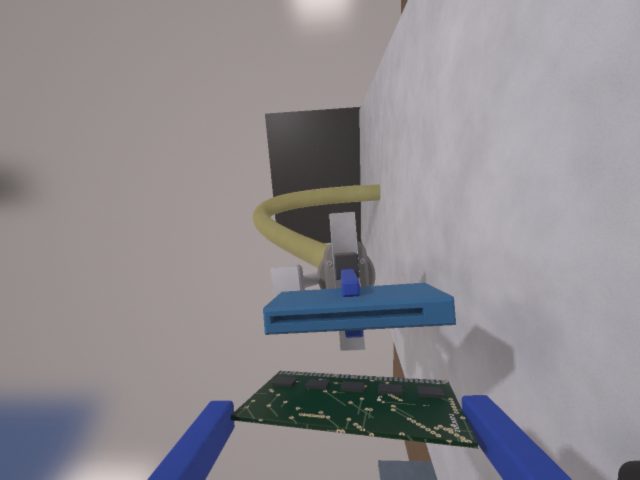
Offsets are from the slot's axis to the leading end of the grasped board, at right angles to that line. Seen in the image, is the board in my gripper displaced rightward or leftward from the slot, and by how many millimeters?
Rightward, 2.5 mm

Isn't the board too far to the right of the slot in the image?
Yes

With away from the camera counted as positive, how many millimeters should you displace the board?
-22.6 mm

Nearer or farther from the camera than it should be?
farther

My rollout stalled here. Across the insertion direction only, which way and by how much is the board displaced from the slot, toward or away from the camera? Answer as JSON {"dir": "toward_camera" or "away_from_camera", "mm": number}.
{"dir": "away_from_camera", "mm": 22.6}

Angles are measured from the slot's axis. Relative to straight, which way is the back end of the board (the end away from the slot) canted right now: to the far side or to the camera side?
Camera side

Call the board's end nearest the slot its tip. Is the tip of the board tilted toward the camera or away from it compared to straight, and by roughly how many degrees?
Away from the camera, 7°

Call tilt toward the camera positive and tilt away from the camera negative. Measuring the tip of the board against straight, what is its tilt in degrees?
-7°

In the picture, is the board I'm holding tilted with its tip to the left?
No

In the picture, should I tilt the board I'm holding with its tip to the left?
Yes

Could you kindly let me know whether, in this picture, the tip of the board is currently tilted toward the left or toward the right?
The tip is tilted toward the right.
